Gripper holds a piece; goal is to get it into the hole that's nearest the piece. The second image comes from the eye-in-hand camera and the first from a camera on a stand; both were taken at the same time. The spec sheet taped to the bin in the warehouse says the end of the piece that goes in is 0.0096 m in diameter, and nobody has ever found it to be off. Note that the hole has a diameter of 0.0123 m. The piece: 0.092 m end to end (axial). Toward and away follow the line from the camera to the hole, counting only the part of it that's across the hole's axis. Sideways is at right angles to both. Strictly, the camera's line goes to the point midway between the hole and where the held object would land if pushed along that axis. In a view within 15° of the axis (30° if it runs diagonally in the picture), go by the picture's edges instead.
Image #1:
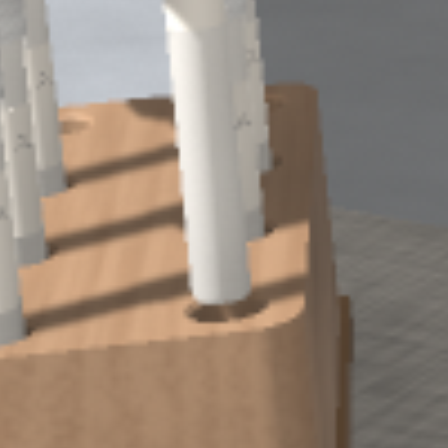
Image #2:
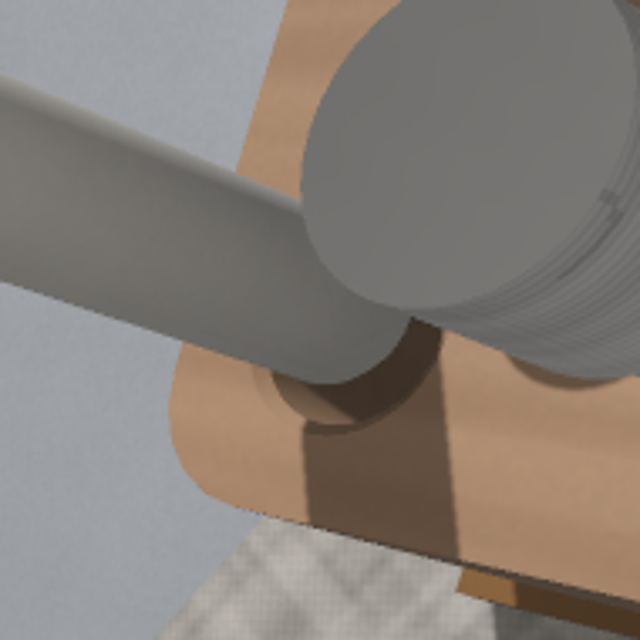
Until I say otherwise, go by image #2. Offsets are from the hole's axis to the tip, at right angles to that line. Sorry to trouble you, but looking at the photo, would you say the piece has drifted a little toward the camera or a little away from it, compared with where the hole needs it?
toward
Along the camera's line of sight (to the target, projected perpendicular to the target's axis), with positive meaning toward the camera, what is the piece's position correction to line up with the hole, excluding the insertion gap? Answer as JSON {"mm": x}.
{"mm": -0.7}
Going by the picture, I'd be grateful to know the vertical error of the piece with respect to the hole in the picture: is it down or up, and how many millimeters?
Up, 0.9 mm
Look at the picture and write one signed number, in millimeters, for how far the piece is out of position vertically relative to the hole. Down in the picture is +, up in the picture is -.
-0.9 mm
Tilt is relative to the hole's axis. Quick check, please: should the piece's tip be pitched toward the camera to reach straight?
Yes
